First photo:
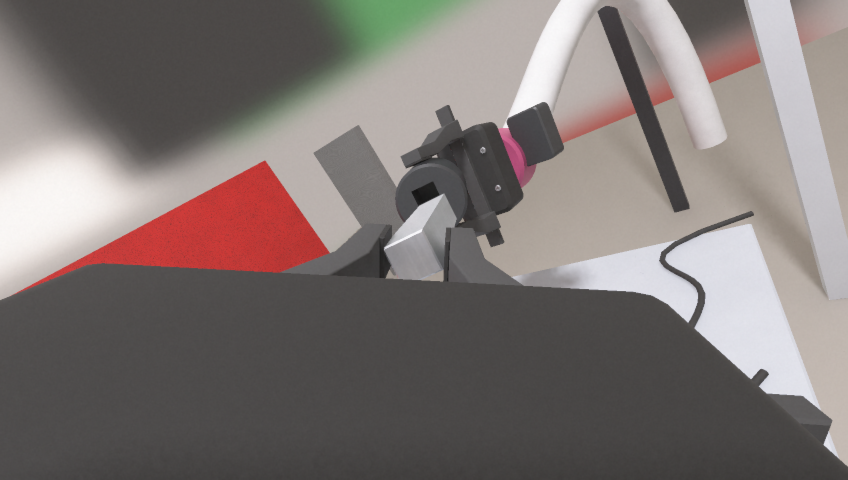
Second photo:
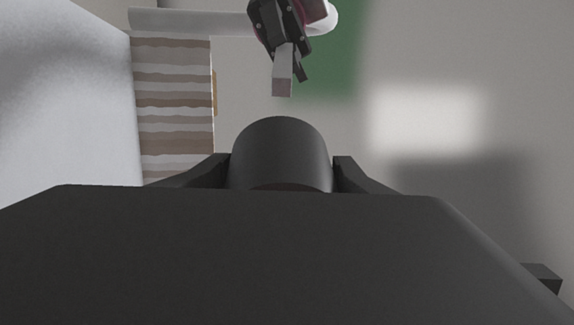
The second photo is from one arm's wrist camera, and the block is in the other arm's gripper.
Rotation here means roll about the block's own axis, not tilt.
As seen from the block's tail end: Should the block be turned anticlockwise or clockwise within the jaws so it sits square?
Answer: Clockwise

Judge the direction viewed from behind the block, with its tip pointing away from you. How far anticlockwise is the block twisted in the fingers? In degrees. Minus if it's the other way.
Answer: 29
